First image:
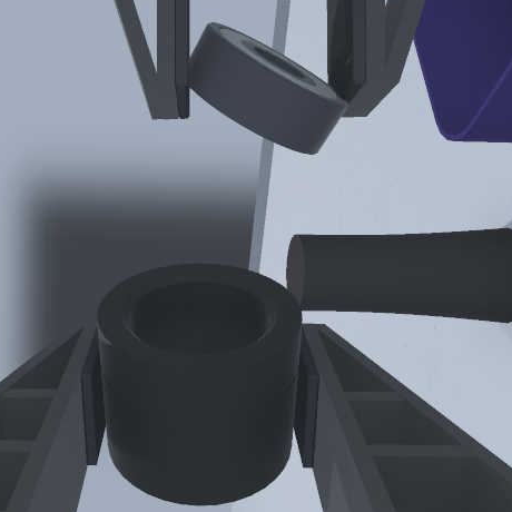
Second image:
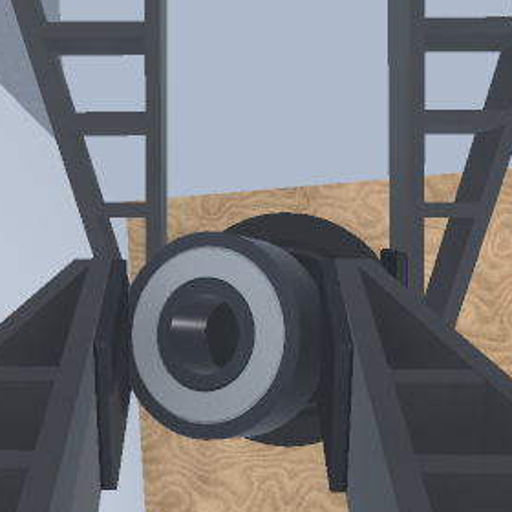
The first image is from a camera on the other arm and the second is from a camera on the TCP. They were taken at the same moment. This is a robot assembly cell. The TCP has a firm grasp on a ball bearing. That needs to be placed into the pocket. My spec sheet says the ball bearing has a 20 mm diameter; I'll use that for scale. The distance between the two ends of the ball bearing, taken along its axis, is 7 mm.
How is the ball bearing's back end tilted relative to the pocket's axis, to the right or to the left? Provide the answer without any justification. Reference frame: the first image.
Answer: Right

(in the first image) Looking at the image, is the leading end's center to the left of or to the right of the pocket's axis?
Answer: Right

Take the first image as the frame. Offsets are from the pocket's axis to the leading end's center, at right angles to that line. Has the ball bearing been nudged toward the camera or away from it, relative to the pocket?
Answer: Away from it

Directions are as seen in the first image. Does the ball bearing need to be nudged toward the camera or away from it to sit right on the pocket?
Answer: Toward it

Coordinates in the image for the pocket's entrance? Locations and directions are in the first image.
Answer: (198, 309)

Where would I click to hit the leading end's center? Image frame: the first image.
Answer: (250, 110)

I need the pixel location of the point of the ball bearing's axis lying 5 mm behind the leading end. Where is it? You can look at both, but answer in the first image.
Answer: (271, 75)

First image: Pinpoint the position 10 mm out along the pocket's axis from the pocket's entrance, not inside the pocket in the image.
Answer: (198, 247)

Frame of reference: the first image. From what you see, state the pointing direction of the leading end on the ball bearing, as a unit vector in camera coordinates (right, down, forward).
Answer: [-0.46, 0.77, 0.44]

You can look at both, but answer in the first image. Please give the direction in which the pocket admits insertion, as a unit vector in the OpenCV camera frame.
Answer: [0.02, 0.89, 0.46]

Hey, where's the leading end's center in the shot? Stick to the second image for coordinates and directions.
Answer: (237, 336)

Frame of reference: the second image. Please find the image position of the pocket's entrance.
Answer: (286, 327)

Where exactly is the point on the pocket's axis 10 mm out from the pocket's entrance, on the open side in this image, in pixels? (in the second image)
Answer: (291, 325)

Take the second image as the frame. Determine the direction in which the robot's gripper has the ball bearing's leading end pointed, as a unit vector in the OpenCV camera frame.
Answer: [0.52, 0.14, 0.84]

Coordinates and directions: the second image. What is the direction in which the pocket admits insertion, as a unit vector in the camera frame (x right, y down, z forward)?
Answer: [0.05, 0.14, 0.99]

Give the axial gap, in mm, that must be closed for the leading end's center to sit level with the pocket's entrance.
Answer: 28.6 mm

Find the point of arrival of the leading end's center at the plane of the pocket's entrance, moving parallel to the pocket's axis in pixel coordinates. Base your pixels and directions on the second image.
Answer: (234, 339)

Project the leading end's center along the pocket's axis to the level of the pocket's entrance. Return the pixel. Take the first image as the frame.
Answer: (244, 304)

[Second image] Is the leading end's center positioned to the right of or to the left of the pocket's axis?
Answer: Left

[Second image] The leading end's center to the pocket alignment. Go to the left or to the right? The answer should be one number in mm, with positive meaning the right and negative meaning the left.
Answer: 6.7
